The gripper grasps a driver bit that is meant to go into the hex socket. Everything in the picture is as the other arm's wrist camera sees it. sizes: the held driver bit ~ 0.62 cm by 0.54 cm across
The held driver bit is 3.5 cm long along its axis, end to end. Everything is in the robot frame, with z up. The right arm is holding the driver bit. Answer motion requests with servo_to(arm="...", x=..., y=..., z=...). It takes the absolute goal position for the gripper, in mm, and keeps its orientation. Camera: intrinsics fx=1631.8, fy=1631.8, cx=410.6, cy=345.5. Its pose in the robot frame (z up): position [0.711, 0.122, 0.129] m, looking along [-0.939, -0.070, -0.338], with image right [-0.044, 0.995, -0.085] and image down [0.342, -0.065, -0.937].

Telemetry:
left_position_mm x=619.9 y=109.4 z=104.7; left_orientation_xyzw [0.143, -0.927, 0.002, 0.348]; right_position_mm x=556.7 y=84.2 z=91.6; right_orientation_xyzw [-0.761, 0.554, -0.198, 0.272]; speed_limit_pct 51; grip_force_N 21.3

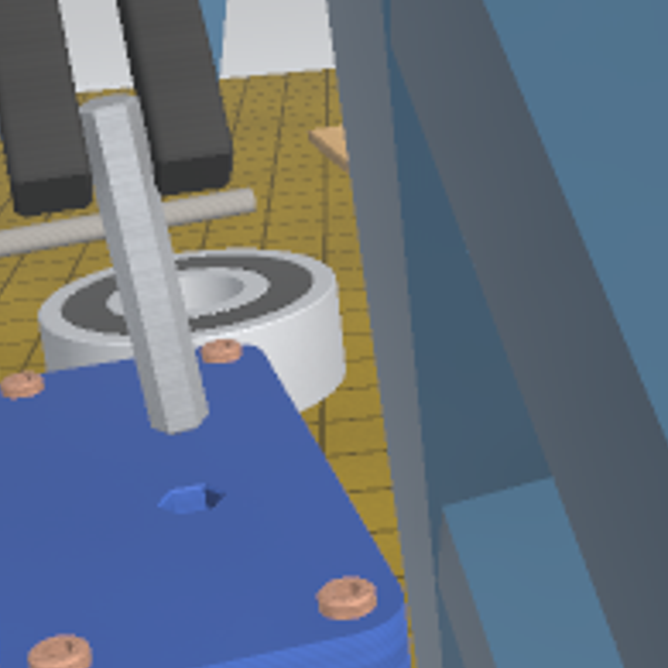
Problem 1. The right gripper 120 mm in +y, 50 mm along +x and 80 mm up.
servo_to(arm="right", x=606.7, y=204.2, z=171.6)
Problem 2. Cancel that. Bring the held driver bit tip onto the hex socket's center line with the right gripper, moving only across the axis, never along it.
servo_to(arm="right", x=556.5, y=84.1, z=91.6)
